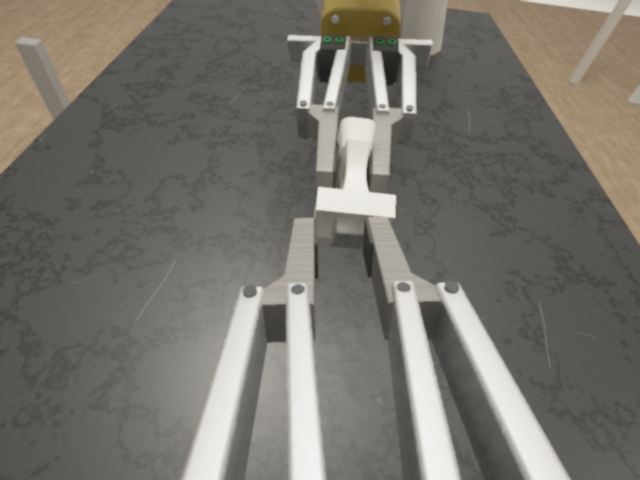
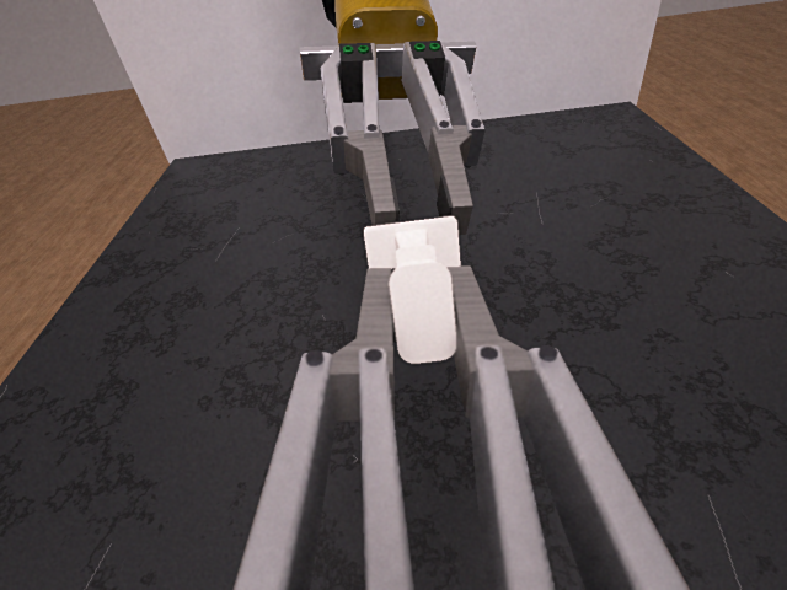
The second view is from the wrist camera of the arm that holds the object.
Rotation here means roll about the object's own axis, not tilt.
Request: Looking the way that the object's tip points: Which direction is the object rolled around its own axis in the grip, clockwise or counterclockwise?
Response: counterclockwise
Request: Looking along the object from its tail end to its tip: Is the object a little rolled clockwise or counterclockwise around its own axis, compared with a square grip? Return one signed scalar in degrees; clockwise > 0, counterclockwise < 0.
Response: -6
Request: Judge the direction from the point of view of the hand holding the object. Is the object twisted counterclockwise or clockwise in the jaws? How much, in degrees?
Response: counterclockwise, 6°
